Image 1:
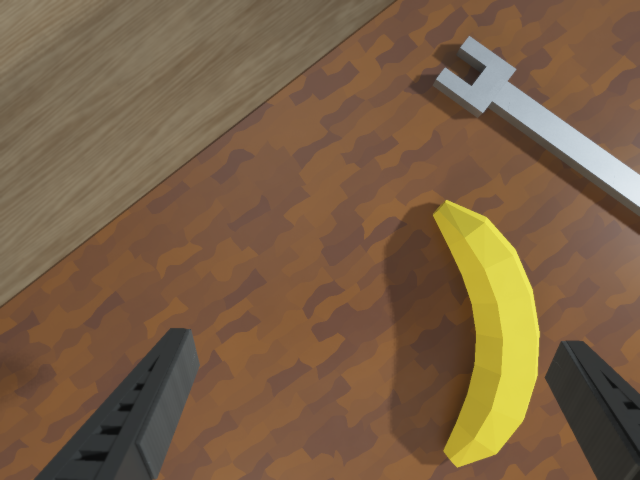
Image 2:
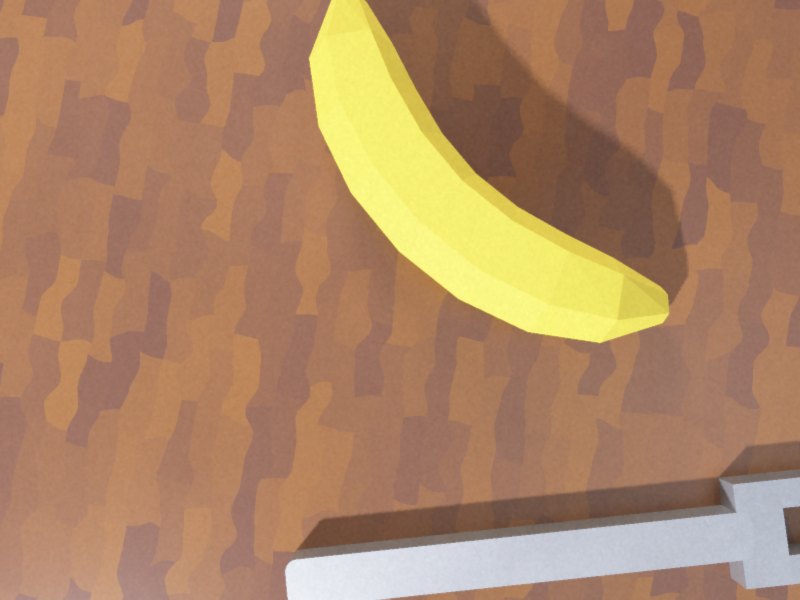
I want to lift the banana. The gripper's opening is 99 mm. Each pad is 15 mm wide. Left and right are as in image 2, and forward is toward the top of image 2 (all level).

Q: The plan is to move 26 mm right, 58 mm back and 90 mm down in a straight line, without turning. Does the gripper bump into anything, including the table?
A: No.
